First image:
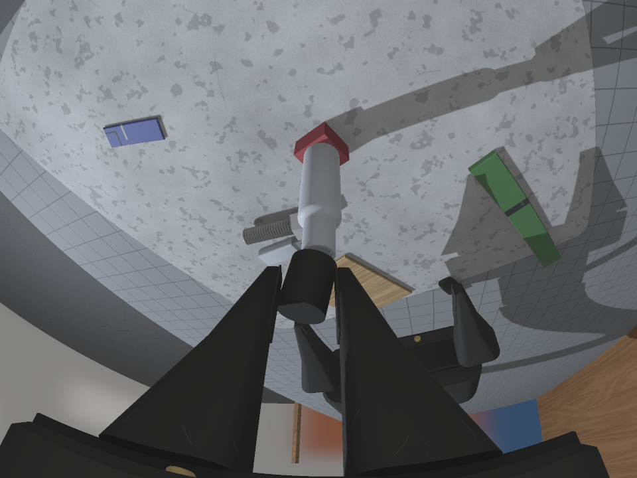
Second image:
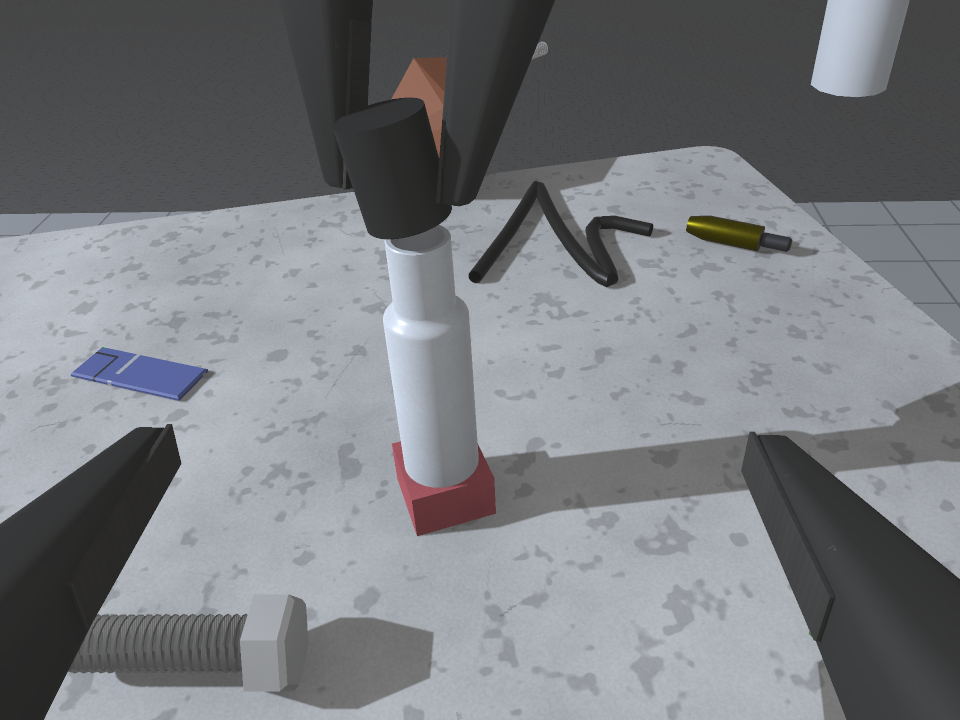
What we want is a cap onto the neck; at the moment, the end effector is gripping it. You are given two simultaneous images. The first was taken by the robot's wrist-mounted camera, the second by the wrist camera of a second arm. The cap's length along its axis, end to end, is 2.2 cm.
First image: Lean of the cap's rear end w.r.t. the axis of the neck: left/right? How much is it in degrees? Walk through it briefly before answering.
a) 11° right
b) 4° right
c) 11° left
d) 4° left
Leading end at (314, 263)
20 mm back along its center line: (301, 308)
If it were straight, that would be at (312, 309)
The difference has a component of 10.9 px left
At about 2.86 px/mm, that's 10.9 / 2.86 = 3.8 mm
Its rear end leans asin(3.8 / 20) = 11° that way, so its leading end points right
So: c
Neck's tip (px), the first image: (318, 255)
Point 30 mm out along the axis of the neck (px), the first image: (315, 326)
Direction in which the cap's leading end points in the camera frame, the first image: [0.22, -0.75, 0.62]
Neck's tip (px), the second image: (417, 237)
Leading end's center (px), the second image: (409, 219)
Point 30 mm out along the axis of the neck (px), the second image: (402, 91)
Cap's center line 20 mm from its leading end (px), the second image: (381, 123)
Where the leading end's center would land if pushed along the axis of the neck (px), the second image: (411, 235)
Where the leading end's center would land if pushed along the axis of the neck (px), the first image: (314, 255)
